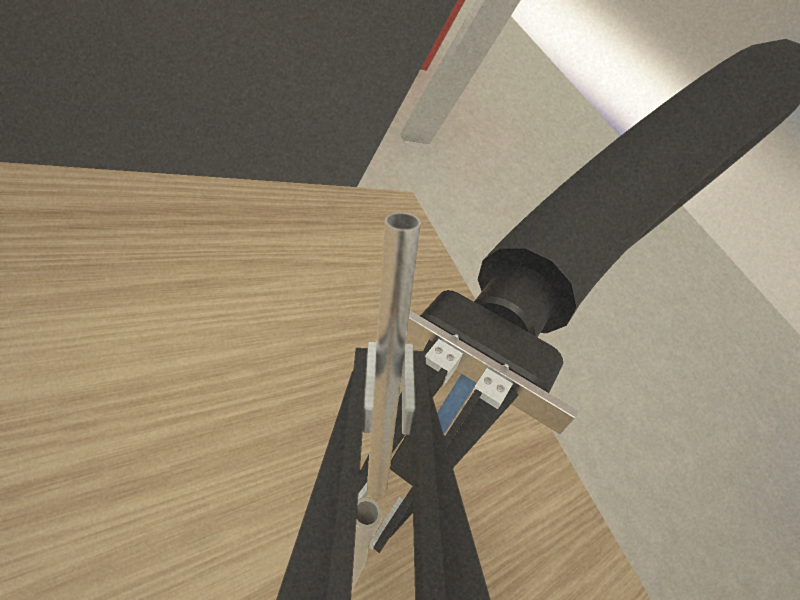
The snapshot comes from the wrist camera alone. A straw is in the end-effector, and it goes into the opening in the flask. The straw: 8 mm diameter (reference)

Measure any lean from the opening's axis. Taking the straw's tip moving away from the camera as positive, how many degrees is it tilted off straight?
3.5°
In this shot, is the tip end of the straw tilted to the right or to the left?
It's tilted to the right.
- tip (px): (377, 488)
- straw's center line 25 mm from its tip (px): (380, 453)
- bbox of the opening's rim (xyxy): [354, 501, 378, 524]
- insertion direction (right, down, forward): [-0.23, 0.76, 0.61]
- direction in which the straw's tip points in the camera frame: [-0.08, 0.77, 0.63]
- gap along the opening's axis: 22 mm
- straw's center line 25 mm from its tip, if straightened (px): (391, 453)
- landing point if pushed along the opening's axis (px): (366, 514)
